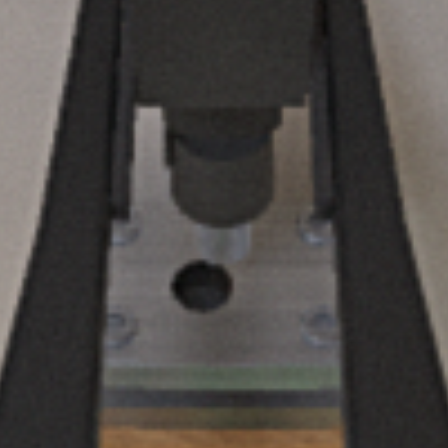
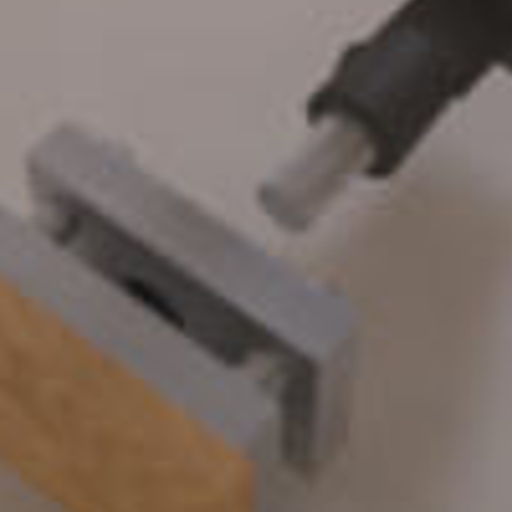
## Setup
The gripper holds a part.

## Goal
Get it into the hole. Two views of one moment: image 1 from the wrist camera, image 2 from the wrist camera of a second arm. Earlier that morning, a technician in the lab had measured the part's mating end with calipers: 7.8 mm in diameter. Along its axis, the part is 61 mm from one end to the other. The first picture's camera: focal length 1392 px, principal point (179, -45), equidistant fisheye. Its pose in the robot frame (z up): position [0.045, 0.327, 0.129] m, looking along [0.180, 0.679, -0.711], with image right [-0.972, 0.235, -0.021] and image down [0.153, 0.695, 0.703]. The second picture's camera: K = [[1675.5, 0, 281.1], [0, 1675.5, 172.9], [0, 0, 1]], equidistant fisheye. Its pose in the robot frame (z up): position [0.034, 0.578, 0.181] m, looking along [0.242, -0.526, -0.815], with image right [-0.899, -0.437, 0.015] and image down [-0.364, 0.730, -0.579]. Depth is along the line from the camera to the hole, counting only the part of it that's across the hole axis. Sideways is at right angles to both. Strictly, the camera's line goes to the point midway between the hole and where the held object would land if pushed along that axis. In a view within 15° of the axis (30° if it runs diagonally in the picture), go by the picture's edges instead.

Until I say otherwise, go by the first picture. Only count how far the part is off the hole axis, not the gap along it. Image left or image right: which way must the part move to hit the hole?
Image left
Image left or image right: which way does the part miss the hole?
Image right
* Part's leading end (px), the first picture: (222, 242)
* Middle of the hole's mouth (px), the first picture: (202, 286)
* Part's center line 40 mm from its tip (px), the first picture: (222, 45)
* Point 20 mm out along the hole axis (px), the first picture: (200, 205)
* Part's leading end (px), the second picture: (281, 208)
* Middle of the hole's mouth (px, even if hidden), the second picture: (196, 263)
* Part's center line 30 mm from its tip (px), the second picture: (433, 49)
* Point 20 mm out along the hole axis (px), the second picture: (306, 150)
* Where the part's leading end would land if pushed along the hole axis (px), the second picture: (216, 276)
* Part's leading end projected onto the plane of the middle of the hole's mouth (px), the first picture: (222, 287)
